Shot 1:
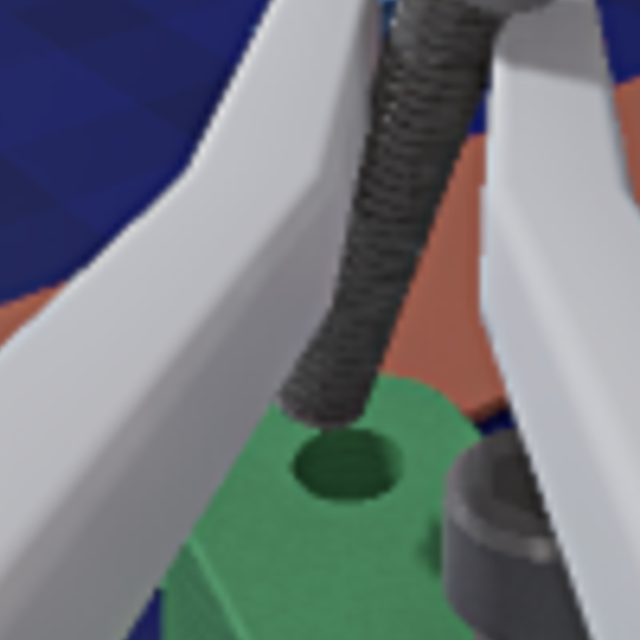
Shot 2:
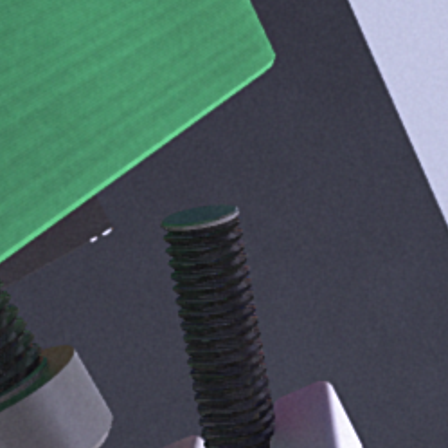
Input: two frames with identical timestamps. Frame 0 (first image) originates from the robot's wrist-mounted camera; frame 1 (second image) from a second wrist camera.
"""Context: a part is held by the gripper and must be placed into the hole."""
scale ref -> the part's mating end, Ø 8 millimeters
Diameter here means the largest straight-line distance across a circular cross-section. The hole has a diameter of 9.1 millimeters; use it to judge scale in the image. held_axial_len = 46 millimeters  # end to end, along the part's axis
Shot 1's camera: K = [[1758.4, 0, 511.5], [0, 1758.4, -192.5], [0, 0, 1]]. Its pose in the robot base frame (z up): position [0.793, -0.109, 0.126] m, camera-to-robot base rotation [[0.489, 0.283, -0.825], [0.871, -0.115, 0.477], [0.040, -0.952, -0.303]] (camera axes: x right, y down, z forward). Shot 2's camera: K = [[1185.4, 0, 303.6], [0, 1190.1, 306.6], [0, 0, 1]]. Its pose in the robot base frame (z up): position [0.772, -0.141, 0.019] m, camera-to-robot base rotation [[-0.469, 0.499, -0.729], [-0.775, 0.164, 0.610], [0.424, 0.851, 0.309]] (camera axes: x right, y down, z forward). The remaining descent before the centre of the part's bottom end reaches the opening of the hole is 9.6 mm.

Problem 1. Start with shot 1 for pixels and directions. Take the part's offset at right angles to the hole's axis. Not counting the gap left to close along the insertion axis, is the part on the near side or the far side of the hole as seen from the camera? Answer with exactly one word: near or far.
near

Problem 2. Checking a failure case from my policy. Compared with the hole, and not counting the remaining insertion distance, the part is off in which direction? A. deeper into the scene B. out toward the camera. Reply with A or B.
B

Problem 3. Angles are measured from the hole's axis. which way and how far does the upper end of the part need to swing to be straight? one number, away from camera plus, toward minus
+5°

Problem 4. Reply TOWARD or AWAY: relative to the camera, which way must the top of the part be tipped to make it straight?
AWAY

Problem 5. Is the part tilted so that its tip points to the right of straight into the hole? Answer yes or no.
no
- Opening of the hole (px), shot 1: (349, 464)
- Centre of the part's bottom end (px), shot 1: (316, 395)
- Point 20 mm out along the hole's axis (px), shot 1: (352, 245)
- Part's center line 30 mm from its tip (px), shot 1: (433, 68)
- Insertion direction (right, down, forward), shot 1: [-0.04, 0.95, 0.30]
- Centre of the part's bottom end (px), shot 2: (199, 214)
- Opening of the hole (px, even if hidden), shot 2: (140, 125)
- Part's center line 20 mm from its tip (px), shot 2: (234, 404)
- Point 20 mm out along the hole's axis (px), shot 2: (230, 298)
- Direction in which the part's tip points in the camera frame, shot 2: [-0.15, -0.95, -0.28]
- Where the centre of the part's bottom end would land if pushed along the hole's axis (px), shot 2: (153, 125)
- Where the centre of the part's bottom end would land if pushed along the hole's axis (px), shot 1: (315, 500)
